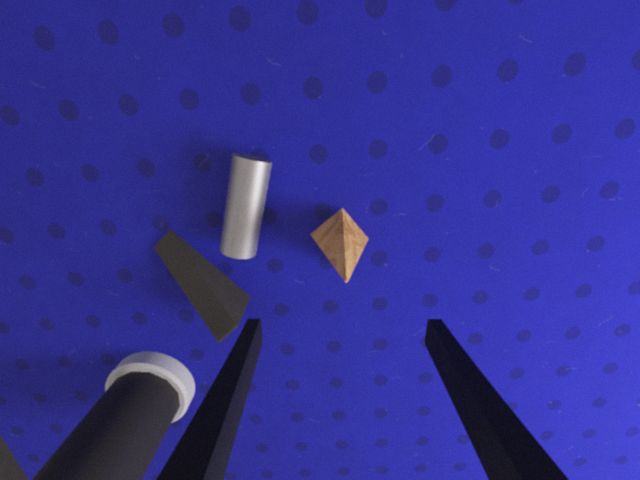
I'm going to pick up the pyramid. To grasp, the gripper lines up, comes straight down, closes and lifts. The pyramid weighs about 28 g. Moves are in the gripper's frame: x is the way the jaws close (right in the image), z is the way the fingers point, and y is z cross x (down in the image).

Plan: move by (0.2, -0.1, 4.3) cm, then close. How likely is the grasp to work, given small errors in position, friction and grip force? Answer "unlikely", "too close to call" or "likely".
unlikely
